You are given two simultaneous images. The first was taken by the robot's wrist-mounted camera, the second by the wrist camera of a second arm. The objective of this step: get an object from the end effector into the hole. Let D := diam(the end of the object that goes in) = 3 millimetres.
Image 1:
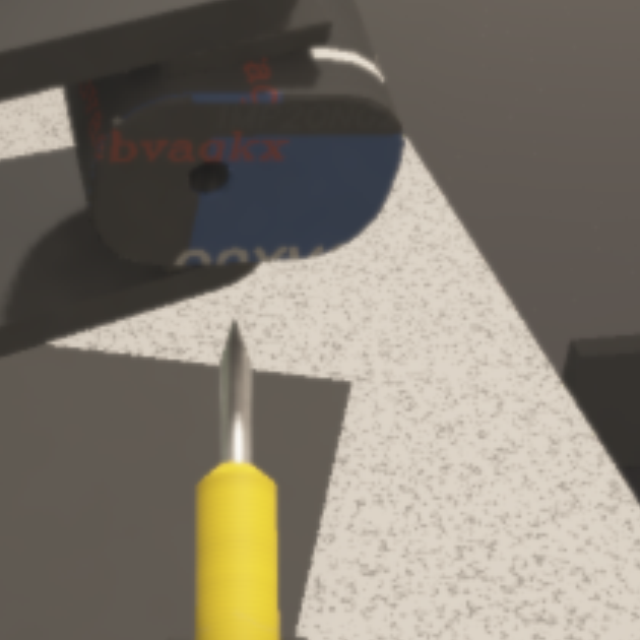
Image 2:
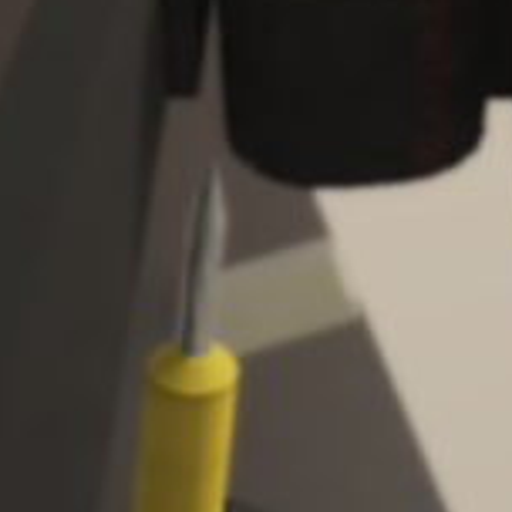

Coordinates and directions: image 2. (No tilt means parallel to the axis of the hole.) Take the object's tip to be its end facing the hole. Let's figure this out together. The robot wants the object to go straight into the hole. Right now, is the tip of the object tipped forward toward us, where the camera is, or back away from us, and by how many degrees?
Back away from us, 11 degrees.
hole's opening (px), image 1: (209, 180)
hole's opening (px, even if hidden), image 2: (363, 106)
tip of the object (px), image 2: (212, 163)
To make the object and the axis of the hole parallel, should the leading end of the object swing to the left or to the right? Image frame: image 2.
left
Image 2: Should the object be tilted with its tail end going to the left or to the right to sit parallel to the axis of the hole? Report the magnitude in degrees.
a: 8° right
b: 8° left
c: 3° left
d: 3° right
a
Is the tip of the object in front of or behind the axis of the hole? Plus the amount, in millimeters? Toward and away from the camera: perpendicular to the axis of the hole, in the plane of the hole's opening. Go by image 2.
2 mm behind
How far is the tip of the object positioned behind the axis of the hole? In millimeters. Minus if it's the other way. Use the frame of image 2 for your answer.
2
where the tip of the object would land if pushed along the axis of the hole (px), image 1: (221, 272)
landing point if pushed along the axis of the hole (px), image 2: (209, 96)
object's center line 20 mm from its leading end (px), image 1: (236, 514)
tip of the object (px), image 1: (234, 321)
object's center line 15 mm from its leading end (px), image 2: (195, 339)
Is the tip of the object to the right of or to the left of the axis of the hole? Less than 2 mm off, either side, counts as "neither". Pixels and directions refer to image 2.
left
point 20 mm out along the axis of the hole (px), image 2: (365, 319)
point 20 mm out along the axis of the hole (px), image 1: (259, 360)
